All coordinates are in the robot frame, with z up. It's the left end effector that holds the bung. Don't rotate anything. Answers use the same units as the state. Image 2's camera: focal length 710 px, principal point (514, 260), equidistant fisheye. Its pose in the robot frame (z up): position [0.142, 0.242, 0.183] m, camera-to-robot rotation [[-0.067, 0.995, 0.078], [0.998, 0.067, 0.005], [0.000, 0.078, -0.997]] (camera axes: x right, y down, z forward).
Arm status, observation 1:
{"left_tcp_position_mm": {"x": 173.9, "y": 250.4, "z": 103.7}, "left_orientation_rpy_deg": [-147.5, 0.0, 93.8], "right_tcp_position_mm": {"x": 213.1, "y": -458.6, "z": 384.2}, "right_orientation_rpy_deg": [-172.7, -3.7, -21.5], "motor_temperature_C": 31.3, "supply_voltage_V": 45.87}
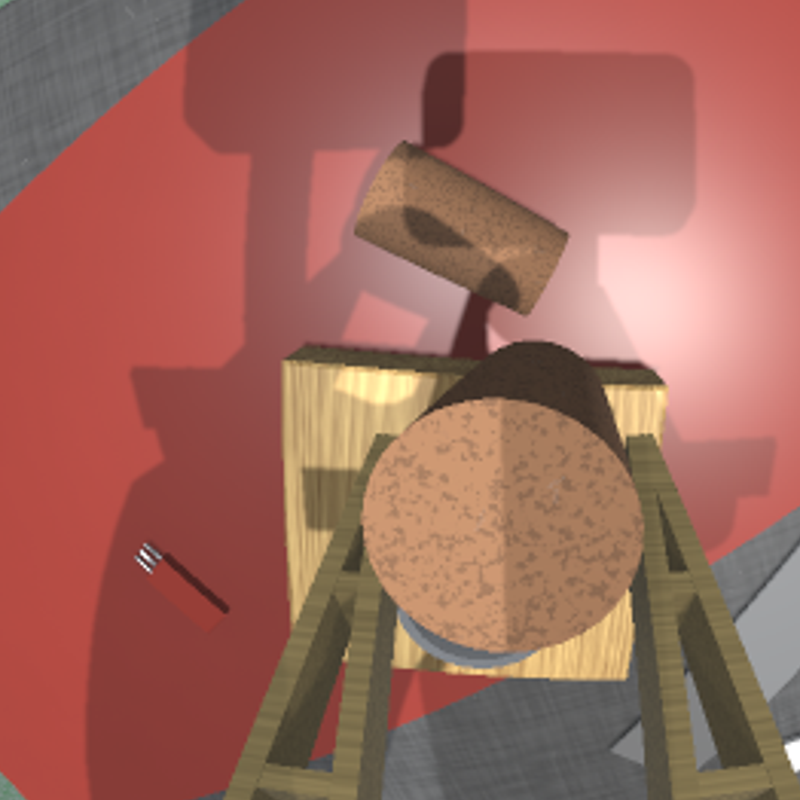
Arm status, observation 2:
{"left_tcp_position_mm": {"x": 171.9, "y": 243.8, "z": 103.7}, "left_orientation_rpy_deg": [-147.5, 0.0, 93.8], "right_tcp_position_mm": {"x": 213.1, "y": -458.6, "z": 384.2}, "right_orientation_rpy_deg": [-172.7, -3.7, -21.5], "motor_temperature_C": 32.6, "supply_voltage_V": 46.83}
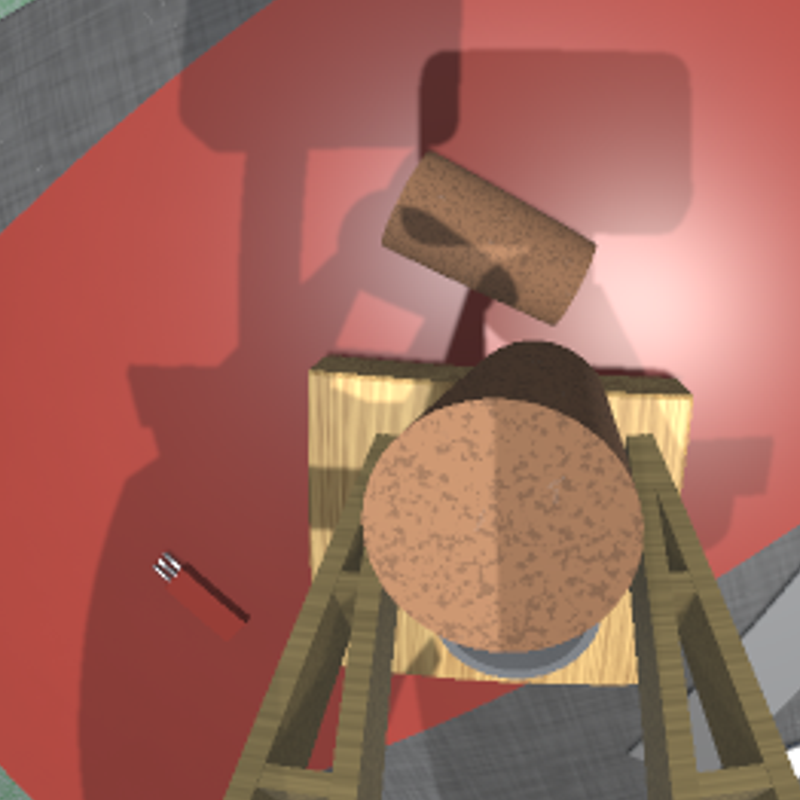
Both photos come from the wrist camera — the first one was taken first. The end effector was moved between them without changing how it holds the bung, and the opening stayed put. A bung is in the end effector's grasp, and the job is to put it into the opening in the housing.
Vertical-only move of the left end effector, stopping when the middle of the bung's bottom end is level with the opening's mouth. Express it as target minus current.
{"x": 0.0, "y": 0.0, "z": -1.3}

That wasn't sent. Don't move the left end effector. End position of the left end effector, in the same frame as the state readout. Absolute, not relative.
{"x": 171.9, "y": 243.8, "z": 103.7}

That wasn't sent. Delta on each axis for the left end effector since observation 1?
{"x": -2.0, "y": -6.6, "z": 0.0}
